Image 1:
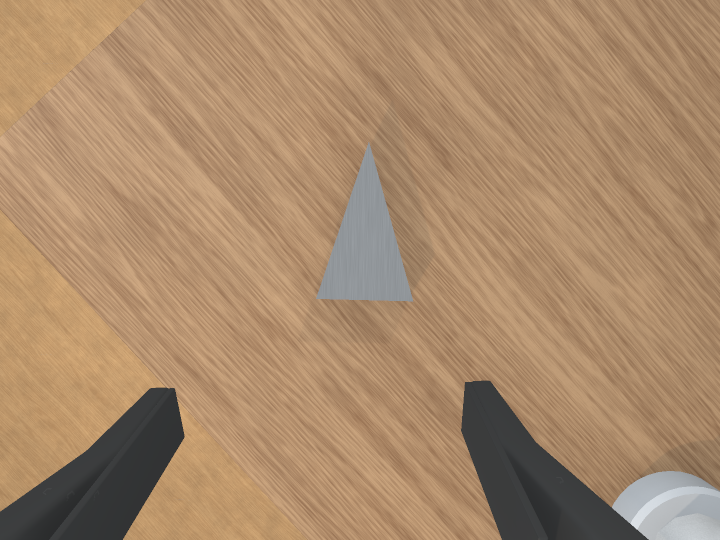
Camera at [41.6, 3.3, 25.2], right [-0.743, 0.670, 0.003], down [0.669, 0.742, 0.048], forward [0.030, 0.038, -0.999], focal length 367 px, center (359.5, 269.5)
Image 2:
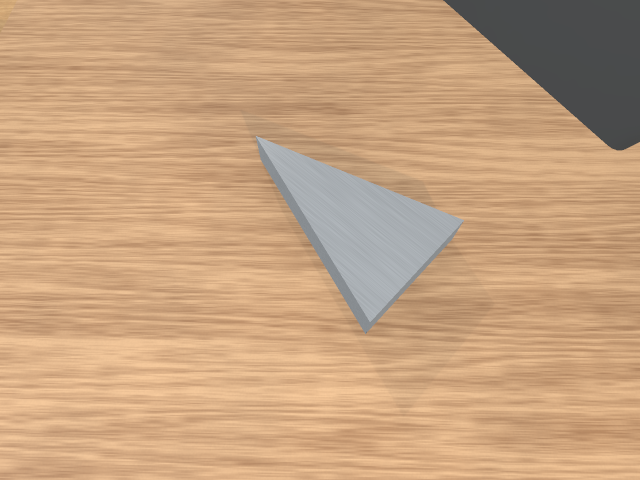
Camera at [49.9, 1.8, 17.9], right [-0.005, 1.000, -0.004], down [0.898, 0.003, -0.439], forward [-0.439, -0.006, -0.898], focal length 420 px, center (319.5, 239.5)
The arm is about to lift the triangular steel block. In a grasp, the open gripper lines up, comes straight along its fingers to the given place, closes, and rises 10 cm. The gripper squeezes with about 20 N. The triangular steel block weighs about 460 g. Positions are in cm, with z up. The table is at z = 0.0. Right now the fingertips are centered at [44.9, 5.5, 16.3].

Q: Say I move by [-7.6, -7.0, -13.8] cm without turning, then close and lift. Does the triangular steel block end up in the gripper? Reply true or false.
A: false
